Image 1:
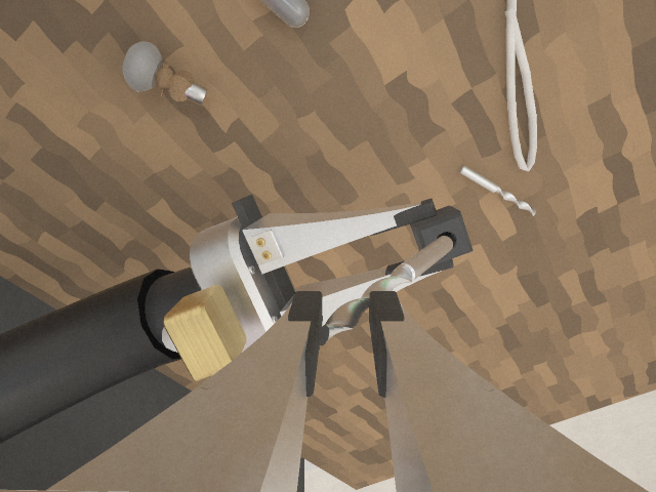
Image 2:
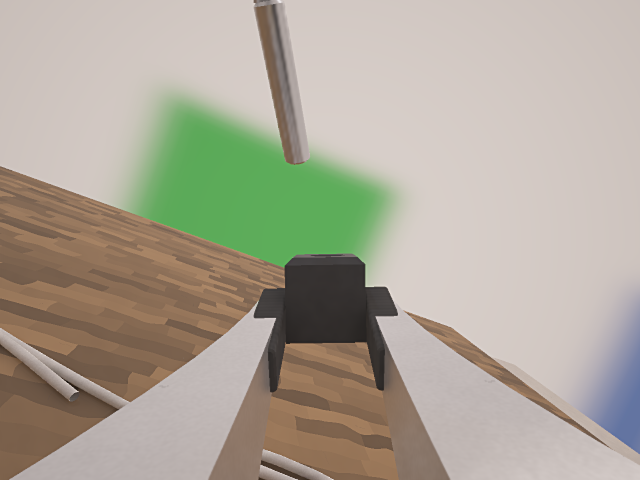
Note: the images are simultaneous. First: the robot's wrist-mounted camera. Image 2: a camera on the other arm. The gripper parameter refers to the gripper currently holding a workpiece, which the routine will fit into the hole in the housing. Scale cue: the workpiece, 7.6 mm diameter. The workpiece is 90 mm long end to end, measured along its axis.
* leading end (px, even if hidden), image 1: (445, 243)
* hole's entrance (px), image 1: (446, 241)
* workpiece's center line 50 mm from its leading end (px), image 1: (392, 283)
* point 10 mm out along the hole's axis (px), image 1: (451, 246)
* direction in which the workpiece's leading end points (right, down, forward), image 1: [0.58, -0.28, 0.76]
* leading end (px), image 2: (298, 160)
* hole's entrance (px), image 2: (327, 255)
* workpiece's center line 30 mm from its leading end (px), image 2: (277, 48)
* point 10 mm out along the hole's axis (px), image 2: (326, 223)
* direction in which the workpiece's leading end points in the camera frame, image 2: [0.14, 0.82, 0.56]
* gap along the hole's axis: 28.4 mm
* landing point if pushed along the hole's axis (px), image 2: (299, 256)
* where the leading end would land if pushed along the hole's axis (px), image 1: (431, 230)

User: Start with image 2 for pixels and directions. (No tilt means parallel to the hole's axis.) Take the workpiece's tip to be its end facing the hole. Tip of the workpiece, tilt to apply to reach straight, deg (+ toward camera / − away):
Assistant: 33°

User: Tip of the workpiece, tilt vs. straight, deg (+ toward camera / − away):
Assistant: -33°

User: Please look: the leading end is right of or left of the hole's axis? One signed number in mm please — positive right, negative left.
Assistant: -8.4

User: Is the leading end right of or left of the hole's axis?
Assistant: left

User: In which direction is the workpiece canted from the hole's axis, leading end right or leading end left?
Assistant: right

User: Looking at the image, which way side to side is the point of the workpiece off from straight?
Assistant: Right

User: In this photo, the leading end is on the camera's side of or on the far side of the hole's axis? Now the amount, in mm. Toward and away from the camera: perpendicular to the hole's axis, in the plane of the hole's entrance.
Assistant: camera's side, 4.9 mm

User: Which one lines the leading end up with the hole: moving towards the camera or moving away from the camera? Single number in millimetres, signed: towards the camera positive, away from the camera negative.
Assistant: -4.9
